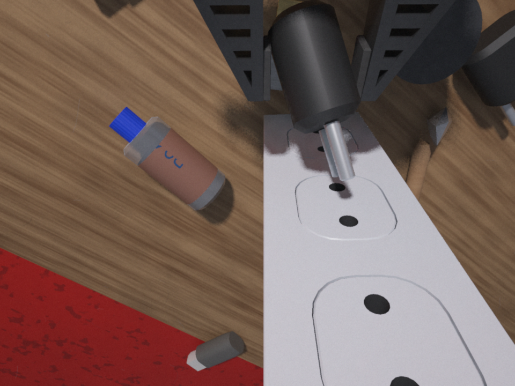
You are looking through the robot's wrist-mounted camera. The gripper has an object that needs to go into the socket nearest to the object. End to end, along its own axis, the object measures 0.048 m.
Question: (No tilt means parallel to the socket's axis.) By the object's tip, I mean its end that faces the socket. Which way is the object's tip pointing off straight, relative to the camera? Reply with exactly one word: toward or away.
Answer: toward
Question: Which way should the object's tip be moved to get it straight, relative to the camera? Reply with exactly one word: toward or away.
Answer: away
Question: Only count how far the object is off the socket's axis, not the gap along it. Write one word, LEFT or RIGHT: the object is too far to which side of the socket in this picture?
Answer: LEFT
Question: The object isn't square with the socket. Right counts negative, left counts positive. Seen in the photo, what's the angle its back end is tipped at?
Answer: 22°
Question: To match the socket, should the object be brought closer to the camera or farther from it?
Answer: Closer
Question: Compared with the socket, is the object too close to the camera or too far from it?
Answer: Too far
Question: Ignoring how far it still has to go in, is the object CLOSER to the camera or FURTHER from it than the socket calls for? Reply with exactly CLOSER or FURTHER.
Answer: FURTHER
